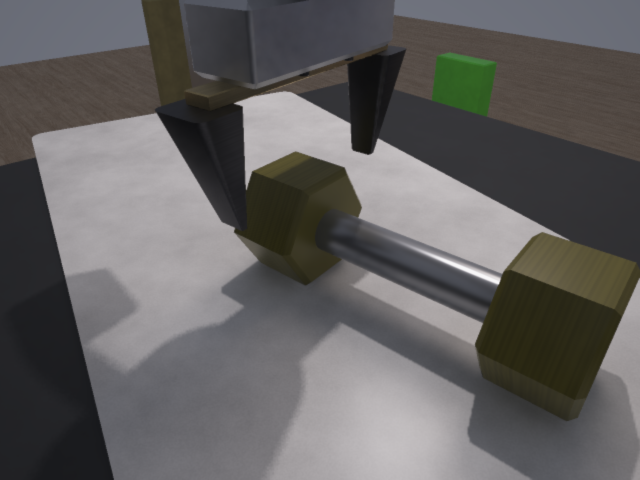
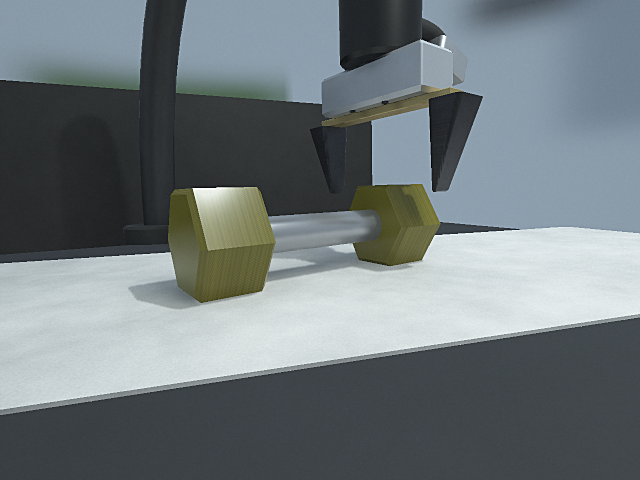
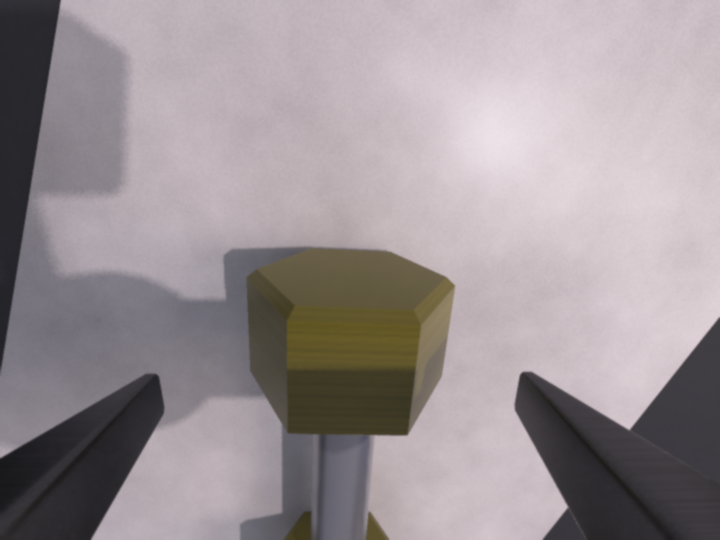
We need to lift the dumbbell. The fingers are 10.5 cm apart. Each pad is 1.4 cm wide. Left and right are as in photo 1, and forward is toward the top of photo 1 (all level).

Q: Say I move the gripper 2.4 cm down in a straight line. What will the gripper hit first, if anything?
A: Nothing
